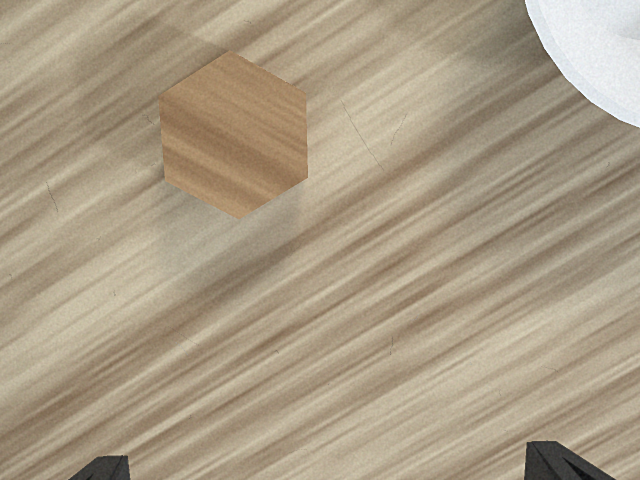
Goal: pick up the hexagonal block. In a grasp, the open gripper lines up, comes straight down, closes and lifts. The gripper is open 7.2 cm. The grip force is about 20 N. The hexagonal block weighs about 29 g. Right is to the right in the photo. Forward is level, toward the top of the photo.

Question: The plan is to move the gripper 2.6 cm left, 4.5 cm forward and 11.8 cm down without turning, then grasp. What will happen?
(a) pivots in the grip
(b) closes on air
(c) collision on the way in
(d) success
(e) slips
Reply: d
